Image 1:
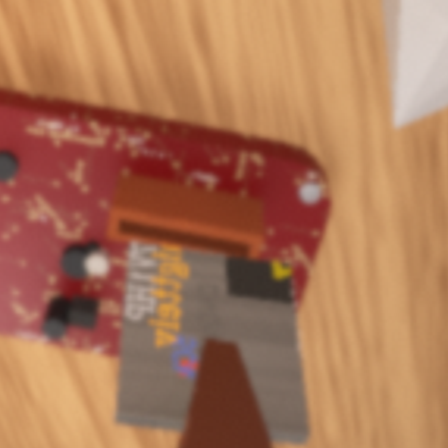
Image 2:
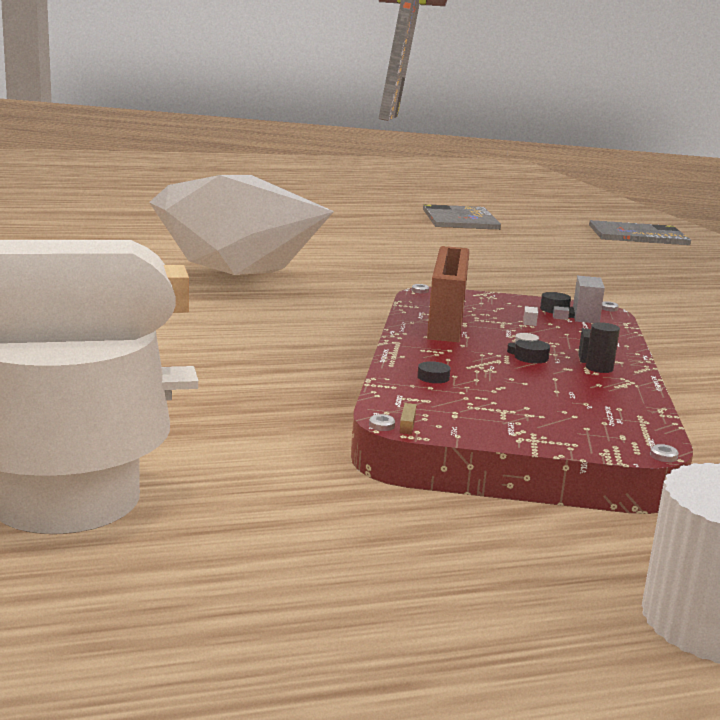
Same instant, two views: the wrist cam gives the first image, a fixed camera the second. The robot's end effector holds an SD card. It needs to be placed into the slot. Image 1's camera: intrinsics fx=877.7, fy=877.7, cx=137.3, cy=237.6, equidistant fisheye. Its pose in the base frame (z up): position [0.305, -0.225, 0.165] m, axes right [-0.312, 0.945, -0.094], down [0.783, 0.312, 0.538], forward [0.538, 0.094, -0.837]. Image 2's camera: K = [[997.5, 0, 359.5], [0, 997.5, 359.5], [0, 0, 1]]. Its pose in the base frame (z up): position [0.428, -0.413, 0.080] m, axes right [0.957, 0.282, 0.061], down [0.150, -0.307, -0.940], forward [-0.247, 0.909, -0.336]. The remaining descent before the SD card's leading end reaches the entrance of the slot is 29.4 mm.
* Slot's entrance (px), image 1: [184, 238]
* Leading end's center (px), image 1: [210, 257]
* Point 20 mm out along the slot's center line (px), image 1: [178, 303]
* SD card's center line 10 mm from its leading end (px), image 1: [211, 304]
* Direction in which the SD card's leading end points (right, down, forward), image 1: [0.05, -0.64, 0.76]
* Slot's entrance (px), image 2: [452, 261]
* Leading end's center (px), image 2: [388, 118]
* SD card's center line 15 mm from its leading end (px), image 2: [402, 45]
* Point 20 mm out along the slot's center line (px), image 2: [460, 169]
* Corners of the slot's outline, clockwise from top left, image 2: [447, 248], [461, 249], [456, 275], [442, 274]
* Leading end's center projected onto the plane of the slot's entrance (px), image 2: [379, 252]
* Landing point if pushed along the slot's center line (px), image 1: [214, 164]
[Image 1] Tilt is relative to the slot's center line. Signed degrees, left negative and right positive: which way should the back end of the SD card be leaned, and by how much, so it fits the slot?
-2.9°
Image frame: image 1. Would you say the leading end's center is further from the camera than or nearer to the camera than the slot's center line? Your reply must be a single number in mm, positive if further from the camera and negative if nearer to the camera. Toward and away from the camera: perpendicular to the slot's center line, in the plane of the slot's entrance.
-16
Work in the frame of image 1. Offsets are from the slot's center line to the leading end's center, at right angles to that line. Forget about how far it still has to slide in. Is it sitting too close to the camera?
Yes
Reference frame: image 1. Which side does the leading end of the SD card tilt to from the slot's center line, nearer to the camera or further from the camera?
Nearer
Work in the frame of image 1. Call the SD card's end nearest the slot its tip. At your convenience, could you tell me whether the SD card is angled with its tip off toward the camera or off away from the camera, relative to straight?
Toward
